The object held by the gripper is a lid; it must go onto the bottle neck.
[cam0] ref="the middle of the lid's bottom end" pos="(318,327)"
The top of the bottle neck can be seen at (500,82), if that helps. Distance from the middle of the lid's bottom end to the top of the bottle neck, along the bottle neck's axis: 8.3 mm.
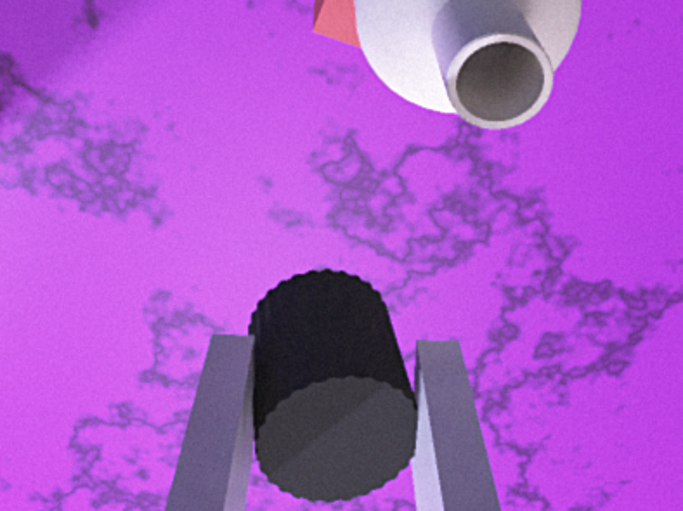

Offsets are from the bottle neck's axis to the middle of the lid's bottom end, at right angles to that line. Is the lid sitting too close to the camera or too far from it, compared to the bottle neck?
Too far

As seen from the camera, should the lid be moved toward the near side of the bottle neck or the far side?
near

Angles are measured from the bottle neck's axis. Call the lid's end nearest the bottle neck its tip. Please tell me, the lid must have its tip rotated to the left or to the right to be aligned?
To the right.

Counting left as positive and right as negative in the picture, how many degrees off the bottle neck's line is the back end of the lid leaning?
-8°
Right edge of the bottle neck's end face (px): (553,74)
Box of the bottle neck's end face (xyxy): [446, 32, 553, 129]
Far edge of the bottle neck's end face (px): (504,129)
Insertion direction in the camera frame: [0.00, -0.41, 0.91]
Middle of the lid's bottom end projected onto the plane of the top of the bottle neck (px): (319,290)
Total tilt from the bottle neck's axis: 8°
